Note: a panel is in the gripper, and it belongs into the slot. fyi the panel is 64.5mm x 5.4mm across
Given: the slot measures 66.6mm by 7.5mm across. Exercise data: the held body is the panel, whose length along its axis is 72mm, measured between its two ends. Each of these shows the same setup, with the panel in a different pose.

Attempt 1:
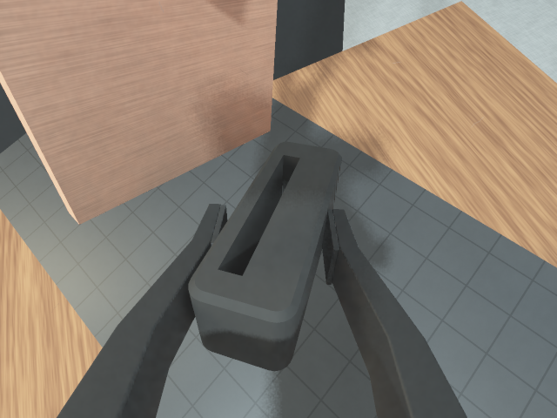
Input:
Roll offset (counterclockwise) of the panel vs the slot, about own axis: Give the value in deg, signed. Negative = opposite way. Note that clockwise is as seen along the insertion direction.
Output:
-25.3
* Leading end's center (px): (188, 165)
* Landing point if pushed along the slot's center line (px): (197, 217)
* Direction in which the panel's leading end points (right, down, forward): [-0.07, 0.73, 0.68]

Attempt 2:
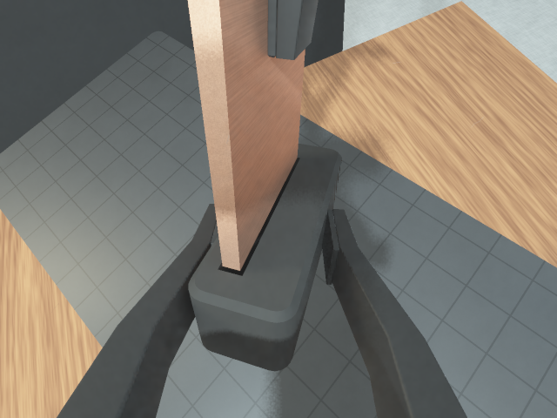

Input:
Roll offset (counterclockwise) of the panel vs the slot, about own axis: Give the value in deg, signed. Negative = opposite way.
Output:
0.0

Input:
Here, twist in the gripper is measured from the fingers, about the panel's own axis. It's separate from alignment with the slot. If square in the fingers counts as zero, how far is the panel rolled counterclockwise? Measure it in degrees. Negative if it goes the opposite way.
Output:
0.0
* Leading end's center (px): (267, 201)
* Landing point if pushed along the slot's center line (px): (267, 202)
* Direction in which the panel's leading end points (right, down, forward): [-0.03, 0.76, 0.64]

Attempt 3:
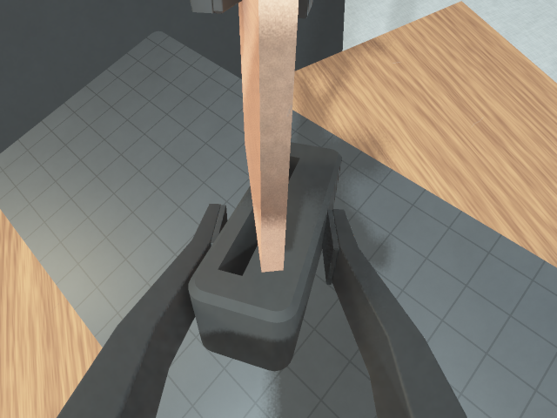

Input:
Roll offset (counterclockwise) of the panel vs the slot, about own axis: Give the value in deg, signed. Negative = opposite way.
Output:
+25.1
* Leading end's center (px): (259, 192)
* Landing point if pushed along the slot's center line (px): (259, 215)
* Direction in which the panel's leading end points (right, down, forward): [-0.03, 0.76, 0.64]

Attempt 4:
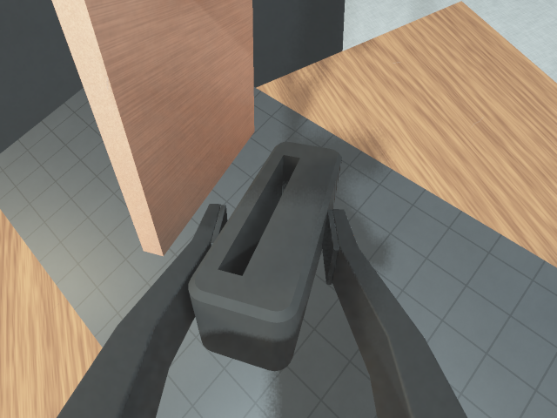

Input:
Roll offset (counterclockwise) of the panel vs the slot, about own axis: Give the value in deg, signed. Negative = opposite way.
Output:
+0.7
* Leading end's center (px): (211, 178)
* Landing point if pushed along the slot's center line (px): (216, 213)
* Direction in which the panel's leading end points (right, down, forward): [-0.04, 0.75, 0.66]
